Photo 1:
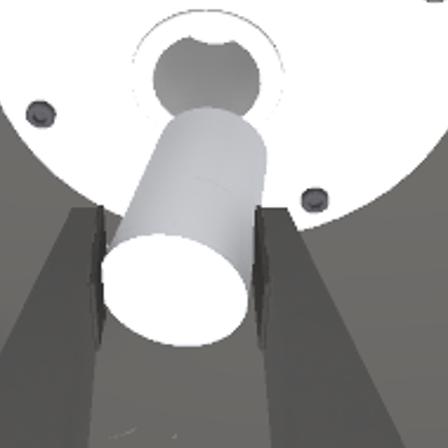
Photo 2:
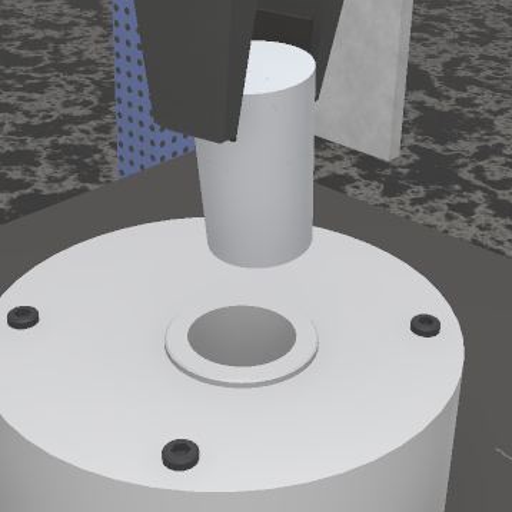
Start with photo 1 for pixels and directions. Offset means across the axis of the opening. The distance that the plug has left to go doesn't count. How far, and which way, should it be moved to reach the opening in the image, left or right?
2.5 mm left
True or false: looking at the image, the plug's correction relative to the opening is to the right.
False
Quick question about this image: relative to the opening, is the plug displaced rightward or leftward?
It's displaced rightward.
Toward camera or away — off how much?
2.1 mm away from the camera.
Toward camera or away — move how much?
2.1 mm toward the camera.
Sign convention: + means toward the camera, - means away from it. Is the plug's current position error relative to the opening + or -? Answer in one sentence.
The error is -.
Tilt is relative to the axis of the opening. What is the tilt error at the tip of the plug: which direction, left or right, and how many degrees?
Right, 6.8°
